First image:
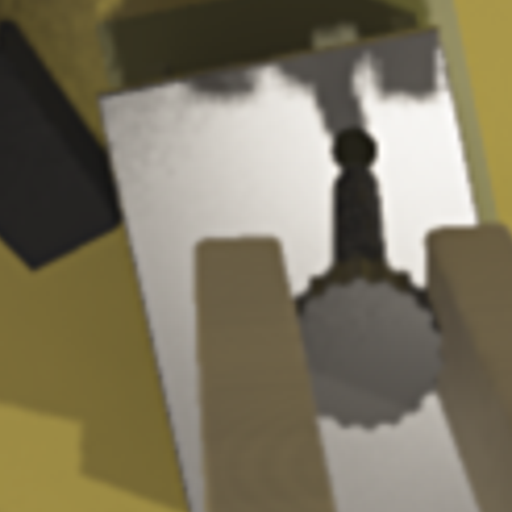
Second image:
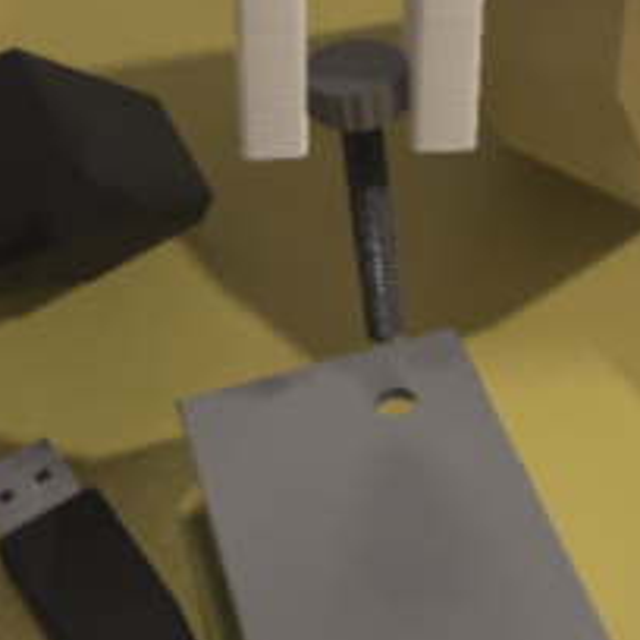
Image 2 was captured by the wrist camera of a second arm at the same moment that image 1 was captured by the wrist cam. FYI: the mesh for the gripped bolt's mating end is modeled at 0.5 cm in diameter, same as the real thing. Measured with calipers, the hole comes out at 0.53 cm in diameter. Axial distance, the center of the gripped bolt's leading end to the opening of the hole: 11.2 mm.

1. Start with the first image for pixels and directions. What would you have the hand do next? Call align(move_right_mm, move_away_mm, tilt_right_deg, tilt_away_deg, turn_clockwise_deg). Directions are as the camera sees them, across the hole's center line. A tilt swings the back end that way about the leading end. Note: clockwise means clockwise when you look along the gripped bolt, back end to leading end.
align(0.0, 0.0, 0, 0, 0)
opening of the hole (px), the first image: (354, 151)
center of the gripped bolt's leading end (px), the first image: (356, 187)
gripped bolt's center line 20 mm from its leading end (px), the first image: (360, 265)
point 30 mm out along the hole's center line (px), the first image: (360, 259)
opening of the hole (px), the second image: (394, 401)
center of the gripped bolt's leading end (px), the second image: (386, 332)
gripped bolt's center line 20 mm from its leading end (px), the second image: (370, 199)
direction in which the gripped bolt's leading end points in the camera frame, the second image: [0.05, 0.81, 0.58]
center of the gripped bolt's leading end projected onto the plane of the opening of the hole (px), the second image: (394, 401)
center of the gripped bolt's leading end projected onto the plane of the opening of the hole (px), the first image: (354, 151)
